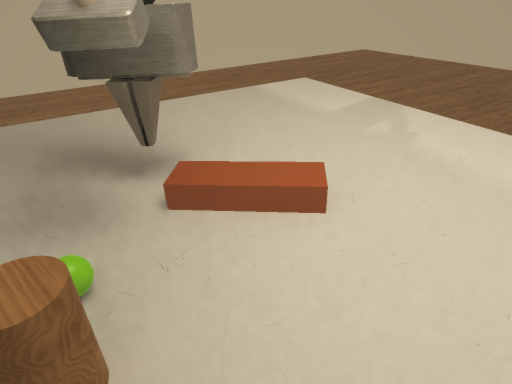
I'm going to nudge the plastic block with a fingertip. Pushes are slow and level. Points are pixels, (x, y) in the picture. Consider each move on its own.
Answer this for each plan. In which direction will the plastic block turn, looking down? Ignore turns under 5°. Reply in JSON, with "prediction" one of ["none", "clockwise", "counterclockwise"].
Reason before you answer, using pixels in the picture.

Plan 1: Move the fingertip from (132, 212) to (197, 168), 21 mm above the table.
Center of mass: (247, 185)
Looking along the push, its line passes 61 mm left of the center of mass.
Pushing on the left turns it clockwise.
Answer: {"prediction": "clockwise"}

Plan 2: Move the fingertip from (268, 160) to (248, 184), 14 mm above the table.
Center of mass: (247, 185)
The line of the push goes through the center of mass.
That leaves almost no lever to turn it.
Answer: {"prediction": "none"}
